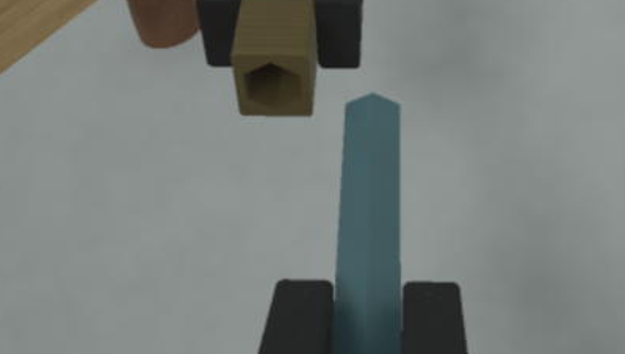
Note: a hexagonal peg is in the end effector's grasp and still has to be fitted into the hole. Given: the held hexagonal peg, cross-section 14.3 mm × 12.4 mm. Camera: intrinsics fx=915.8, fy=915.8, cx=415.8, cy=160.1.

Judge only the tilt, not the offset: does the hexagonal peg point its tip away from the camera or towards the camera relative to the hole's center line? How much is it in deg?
0.0 deg
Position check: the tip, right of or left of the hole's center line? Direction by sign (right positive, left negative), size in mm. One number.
+23.2
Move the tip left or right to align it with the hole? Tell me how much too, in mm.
23.2 mm left
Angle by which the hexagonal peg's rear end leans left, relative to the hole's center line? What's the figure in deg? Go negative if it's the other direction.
0.0
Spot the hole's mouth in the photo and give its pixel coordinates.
(273, 86)
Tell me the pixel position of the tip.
(372, 115)
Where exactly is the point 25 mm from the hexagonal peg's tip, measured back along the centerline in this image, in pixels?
(370, 200)
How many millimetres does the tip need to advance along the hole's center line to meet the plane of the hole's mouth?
6.8 mm
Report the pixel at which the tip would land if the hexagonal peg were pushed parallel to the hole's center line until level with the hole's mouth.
(373, 94)
